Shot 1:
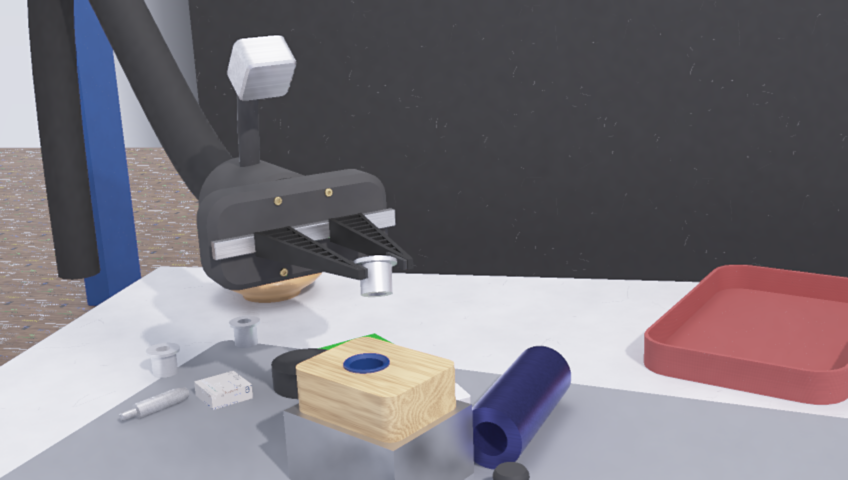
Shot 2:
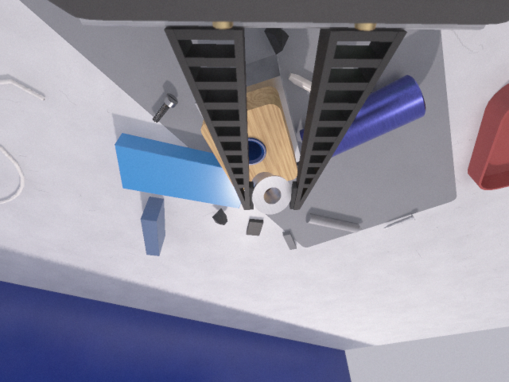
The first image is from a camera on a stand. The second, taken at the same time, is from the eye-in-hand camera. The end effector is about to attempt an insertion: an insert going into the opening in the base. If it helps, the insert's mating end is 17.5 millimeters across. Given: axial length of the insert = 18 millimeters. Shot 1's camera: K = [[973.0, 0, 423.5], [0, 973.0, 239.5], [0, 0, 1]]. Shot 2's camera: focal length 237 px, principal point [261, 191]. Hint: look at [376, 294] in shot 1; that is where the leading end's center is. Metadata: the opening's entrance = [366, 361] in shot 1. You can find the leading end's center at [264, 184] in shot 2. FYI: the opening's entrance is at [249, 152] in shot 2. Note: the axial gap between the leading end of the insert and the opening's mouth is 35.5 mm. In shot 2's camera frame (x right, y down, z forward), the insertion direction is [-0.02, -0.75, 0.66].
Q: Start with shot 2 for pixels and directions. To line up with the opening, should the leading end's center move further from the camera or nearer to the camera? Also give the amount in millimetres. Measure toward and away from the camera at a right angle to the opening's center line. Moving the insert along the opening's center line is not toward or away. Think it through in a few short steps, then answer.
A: Shot 2: leading end at [264, 184], opening at [249, 152]
Shot 1: leading end at [376, 294], opening at [366, 361]
Let g be the gap along the axis, d the offset away from shot 2's camera, and s the offset to the right in shot 2
s ≈ 10.2 mm
In shot 2 it looks 19.9 mm out along the axis: 0.63 g + 0.78 d - 0.04 s = 19.9
In shot 1 it looks 35.5 mm out along the axis: 0.92 g - 0.34 d + 0.18 s = 35.5
Solving: g = 35.6 mm, d = -2.7 mm
=> further, 2.7 mm
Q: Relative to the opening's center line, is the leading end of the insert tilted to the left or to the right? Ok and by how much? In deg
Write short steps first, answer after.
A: Leading end at [264, 184]
10 mm back along its center line: [268, 190]
If it were straight, that would be at [264, 196]
The difference has a component of 3.7 px to the right
At about 1.65 px/mm, that's 3.7 / 1.65 = 2.2 mm
Its tail end leans asin(2.2 / 10) = 13° that way, so its leading end points to the left
=> left, 13°
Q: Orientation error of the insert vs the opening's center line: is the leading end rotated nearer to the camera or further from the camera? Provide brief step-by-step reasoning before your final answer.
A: Leading end at [264, 184]
10 mm back along its center line: [268, 190]
If it were straight, that would be at [264, 196]
The difference has a component of 4.7 px nearer to the camera
At about 1.09 px/mm, that's 4.7 / 1.09 = 4.3 mm
Its tail end leans asin(4.3 / 10) = 25° that way, so its leading end points further from the camera
=> further
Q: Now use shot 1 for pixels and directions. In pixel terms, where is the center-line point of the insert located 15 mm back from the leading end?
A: [375, 267]
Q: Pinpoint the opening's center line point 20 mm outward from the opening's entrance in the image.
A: [364, 326]
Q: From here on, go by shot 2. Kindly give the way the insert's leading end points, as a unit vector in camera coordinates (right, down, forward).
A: [-0.25, -0.37, 0.90]
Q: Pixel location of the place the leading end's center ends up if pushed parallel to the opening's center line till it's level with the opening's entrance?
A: [263, 149]
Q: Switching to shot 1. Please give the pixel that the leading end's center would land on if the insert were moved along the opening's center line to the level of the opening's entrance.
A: [380, 355]
